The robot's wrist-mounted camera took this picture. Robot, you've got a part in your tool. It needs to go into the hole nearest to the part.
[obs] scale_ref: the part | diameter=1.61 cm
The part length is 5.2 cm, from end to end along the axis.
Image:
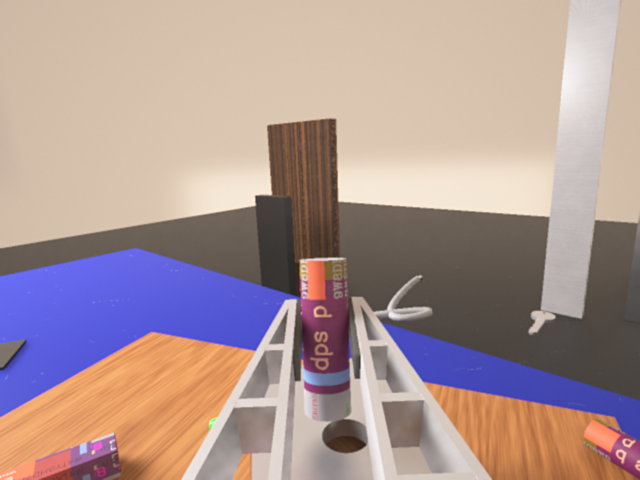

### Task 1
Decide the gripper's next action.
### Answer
Tilt the part's top 13° toward the viewer, pivoting on its tip. Move the part 5.9 mm to the right. Then guide it straight in.
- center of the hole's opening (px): [345, 435]
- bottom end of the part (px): [328, 411]
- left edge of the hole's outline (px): [321, 435]
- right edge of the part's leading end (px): [351, 410]
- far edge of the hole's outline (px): [344, 418]
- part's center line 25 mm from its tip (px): [325, 338]
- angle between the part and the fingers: 115°
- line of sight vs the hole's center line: 50°
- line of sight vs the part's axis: 67°
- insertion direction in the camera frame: [0.04, 0.97, 0.23]
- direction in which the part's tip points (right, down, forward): [0.03, 1.00, -0.01]
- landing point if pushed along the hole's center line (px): [329, 435]
